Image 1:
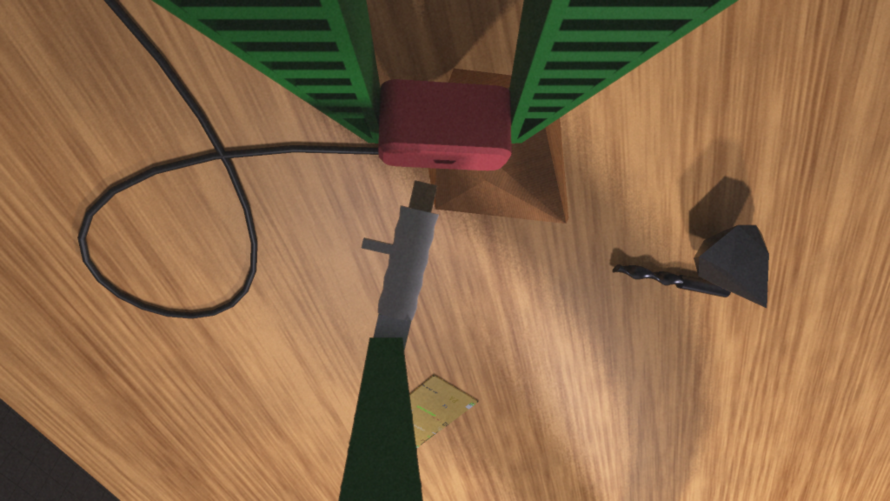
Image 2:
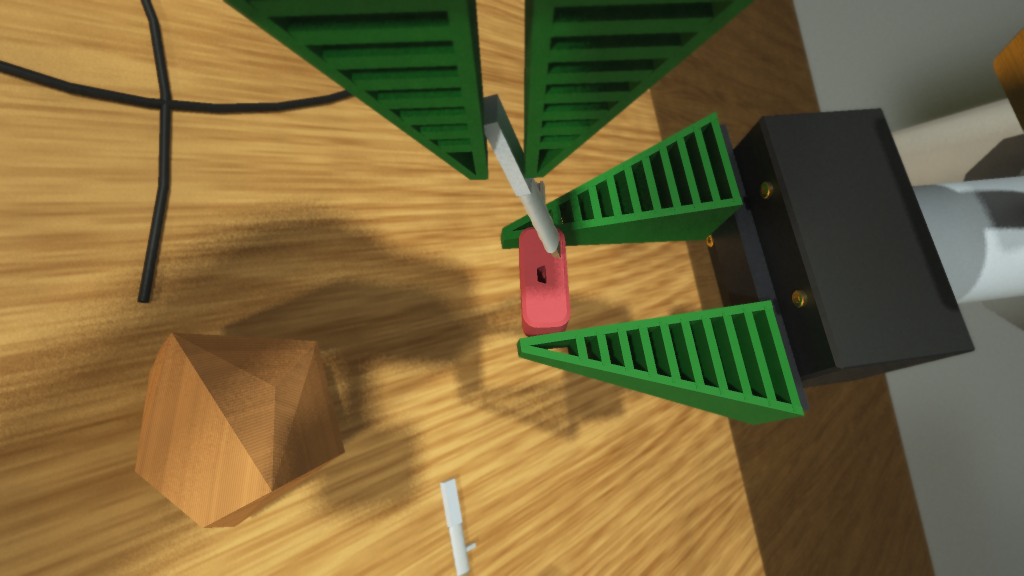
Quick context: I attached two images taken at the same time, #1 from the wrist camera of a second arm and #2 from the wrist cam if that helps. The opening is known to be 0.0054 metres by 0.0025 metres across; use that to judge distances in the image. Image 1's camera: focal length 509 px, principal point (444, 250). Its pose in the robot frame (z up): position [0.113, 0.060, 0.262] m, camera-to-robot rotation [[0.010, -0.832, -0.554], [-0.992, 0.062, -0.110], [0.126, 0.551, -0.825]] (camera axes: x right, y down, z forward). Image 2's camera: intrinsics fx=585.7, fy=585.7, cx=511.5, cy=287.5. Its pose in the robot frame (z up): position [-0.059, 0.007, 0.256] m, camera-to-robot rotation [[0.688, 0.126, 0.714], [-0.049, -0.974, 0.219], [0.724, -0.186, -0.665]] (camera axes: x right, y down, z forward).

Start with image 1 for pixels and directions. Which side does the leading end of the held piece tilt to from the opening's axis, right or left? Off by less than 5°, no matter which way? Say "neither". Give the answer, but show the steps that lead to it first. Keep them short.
Leading end at (426, 182)
30 mm back along its center line: (396, 311)
If it were straight, that would be at (423, 318)
The difference has a component of 29.1 px left
At about 4.54 px/mm, that's 29.1 / 4.54 = 6.4 mm
Its rear end leans asin(6.4 / 30) = 12° that way, so its leading end points right
Answer: Right
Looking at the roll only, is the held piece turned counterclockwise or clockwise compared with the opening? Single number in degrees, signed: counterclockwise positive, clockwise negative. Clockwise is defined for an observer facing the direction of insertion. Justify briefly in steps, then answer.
Across its leading end, its midline runs from (414, 180) to (437, 185)
Matched to the opening, that would run from (414, 180) to (437, 185)
So it's rolled about 0°
Answer: 0
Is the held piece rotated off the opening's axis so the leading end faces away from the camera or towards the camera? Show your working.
If it were straight, the held piece would be seen about 73° from end-on
It's seen about 89° from end-on
Its rear end leans 89 - 73 = 16° away from the camera, so its leading end points towards the camera
Answer: Towards
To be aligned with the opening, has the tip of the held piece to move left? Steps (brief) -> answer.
Leading end at (426, 182), opening at (444, 161)
Gap along the axis ≈ 6.6 mm
Pushed straight in, it lands at (426, 154)
Its miss has a component of 17.7 px left
Scale that way ≈ 4.37 px/mm
Offset = 17.7 / 4.37 = 4.1 mm
Answer: No
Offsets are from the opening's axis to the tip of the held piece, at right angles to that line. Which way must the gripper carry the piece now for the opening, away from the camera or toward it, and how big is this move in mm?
Away from the camera, 4.4 mm.
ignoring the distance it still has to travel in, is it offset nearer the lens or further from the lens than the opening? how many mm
nearer the lens, 4.4 mm
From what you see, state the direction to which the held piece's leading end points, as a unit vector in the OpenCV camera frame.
[0.23, -0.97, -0.10]
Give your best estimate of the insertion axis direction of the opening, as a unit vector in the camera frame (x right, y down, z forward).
[0.01, -0.98, 0.17]
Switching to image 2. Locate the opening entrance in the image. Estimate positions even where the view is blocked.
(541, 274)
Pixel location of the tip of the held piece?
(556, 250)
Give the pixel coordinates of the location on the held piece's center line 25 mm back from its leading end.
(530, 197)
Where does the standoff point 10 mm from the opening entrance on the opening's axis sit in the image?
(543, 262)
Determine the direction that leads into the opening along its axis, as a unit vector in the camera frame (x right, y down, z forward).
[0.01, 0.31, 0.95]
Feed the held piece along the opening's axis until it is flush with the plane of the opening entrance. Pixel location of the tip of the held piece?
(555, 259)
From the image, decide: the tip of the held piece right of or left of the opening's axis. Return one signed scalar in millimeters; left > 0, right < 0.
-3.1
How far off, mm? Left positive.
-3.1 mm
